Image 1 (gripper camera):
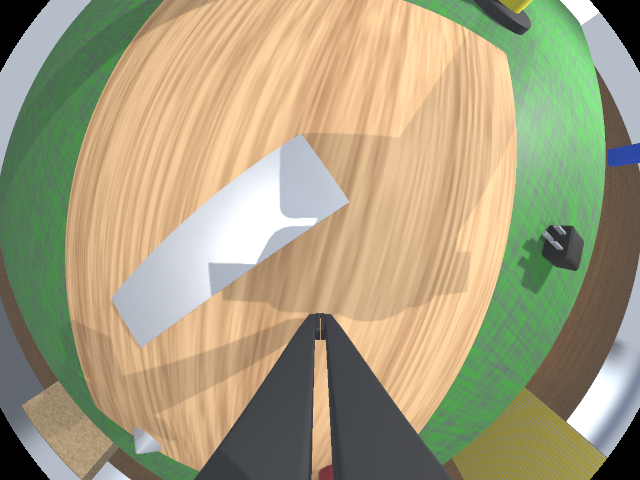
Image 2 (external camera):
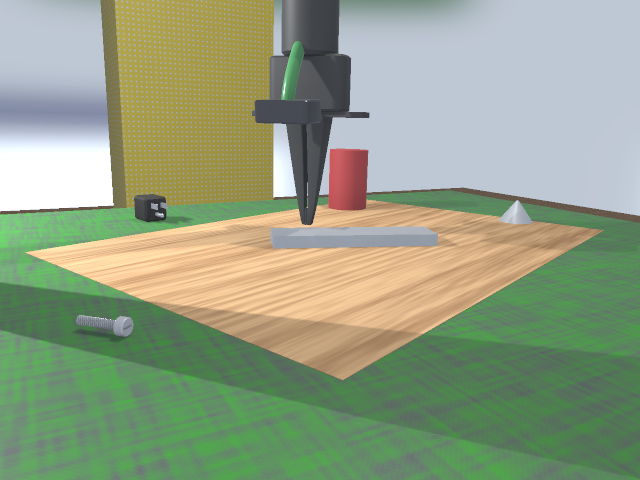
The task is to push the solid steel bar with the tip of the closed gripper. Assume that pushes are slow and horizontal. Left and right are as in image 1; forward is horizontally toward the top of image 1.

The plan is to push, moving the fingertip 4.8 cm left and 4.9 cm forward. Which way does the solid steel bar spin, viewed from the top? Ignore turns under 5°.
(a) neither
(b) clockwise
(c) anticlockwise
c
